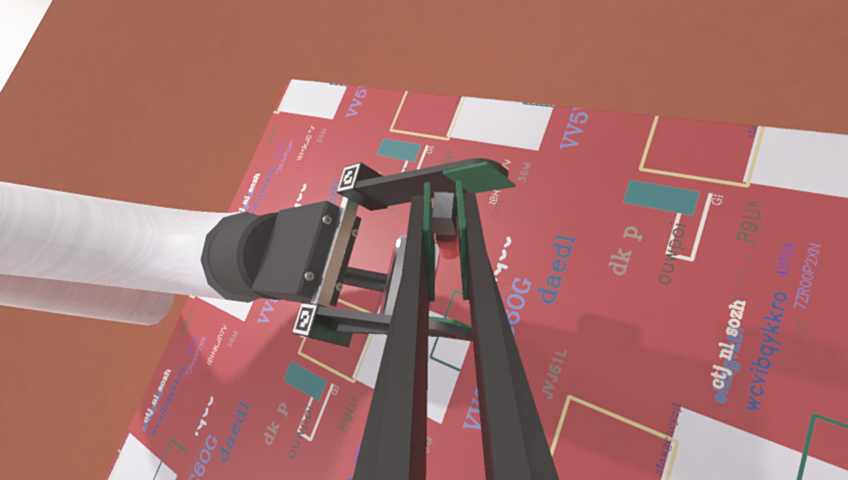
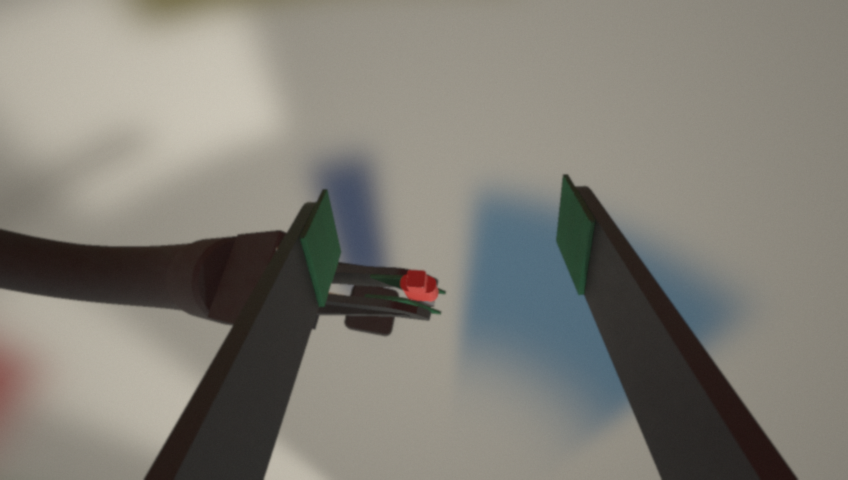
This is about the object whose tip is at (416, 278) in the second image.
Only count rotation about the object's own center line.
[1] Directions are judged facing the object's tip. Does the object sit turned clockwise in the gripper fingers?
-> No
